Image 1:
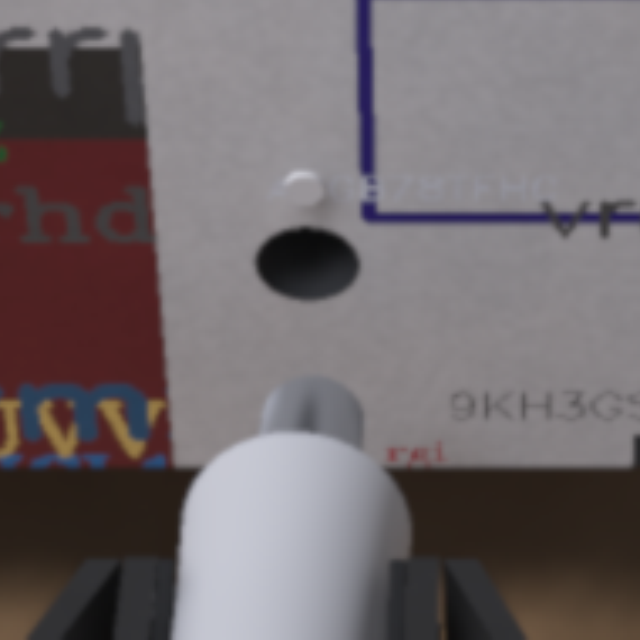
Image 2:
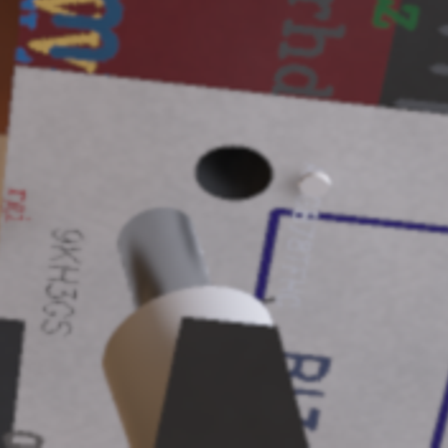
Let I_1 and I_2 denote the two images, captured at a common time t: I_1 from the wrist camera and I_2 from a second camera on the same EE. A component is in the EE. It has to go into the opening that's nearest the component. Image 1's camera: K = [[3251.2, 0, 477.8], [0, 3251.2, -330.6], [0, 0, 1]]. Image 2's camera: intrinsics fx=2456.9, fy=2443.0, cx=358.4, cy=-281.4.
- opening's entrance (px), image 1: (307, 264)
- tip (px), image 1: (313, 417)
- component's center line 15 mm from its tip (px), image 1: (287, 596)
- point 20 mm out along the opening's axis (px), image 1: (289, 581)
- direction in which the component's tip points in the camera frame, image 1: [0.03, -0.33, 0.94]
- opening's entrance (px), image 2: (234, 173)
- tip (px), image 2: (155, 234)
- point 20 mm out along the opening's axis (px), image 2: (218, 411)
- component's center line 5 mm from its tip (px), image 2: (171, 290)
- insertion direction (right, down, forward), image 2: [0.00, -0.57, 0.82]
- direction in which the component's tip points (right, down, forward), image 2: [-0.27, -0.56, 0.78]
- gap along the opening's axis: 5.9 mm
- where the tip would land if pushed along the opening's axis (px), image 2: (161, 169)
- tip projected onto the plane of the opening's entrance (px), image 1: (318, 331)
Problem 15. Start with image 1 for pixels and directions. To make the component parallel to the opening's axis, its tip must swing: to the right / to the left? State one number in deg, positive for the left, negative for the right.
3
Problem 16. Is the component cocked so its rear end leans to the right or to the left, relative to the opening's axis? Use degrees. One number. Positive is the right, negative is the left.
-3
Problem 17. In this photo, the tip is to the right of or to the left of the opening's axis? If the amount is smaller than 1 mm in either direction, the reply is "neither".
neither
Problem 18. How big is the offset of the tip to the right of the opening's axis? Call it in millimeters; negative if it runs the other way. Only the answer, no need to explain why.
0.7
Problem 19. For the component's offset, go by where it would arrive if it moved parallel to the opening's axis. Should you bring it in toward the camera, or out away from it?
In toward the camera
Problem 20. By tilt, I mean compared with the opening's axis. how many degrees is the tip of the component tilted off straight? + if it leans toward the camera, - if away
-16°
